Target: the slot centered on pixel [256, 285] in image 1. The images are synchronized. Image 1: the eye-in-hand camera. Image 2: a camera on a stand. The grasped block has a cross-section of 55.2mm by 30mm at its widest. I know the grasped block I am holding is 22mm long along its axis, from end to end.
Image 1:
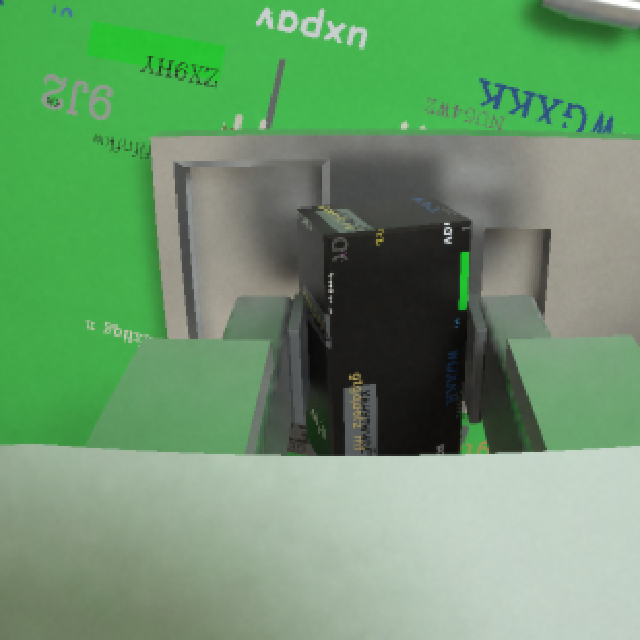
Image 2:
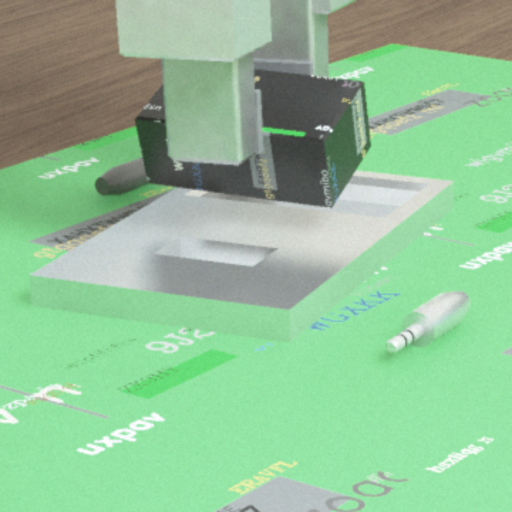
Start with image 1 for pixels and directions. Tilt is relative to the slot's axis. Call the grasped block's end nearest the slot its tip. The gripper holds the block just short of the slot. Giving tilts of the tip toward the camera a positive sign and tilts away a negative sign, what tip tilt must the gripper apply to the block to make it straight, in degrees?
+5°

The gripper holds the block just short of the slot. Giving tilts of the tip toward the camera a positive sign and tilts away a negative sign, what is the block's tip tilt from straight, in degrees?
-5°

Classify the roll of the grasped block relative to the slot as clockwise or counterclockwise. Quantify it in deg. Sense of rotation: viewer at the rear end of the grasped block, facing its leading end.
0°

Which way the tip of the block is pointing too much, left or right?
It points too much to the left.

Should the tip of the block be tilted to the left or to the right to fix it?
The tip should be tilted to the right.

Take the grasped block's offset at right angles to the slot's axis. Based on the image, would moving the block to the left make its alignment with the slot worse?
No

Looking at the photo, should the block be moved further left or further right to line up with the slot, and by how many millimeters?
Further left, 26.5 mm
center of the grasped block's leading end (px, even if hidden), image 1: [365, 320]
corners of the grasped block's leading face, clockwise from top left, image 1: [299, 210], [425, 199], [421, 412], [308, 433]
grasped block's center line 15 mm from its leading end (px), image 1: [388, 347]
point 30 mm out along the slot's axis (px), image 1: [236, 339]
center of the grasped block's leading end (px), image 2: [259, 166]
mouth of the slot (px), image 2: [307, 189]
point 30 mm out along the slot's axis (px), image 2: [307, 86]
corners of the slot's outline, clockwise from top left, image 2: [193, 193], [240, 165], [420, 185], [380, 215]
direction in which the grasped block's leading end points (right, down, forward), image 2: [0.11, 0.72, 0.69]
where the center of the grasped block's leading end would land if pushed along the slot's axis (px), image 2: [260, 212]
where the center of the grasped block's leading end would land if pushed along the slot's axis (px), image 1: [365, 298]

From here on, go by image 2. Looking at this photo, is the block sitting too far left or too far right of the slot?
It's sitting too far left.

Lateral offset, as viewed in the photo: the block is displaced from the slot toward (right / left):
Left
